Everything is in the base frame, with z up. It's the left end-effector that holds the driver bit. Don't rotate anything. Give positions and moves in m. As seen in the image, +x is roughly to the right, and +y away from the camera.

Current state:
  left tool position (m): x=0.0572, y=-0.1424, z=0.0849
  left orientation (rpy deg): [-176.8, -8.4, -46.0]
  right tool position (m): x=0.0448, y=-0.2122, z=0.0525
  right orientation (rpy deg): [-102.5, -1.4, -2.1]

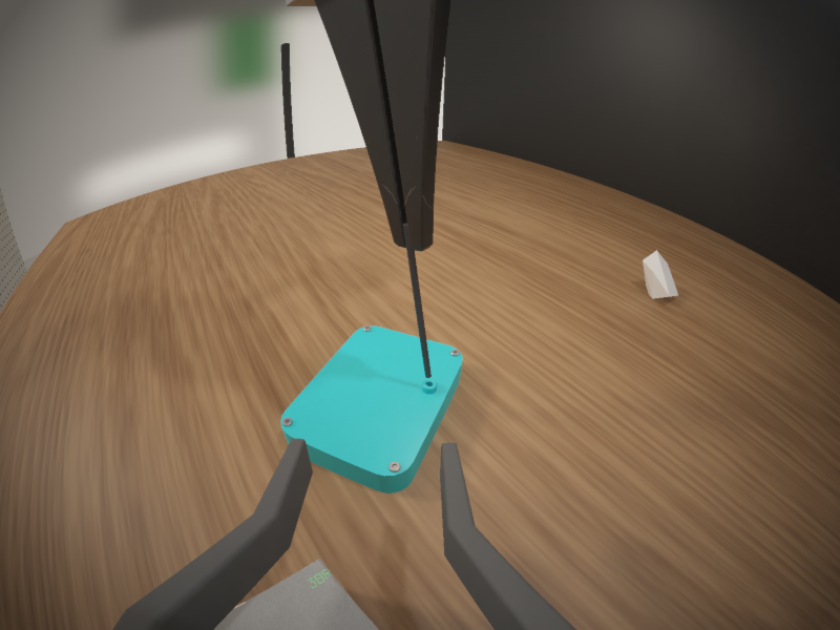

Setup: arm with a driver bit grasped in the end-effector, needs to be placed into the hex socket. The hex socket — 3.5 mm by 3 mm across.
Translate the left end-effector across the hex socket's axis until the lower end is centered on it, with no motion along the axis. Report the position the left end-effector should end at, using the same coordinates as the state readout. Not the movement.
x=0.0580, y=-0.1426, z=0.0849
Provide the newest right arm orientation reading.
[-102.5, -1.4, -2.1]
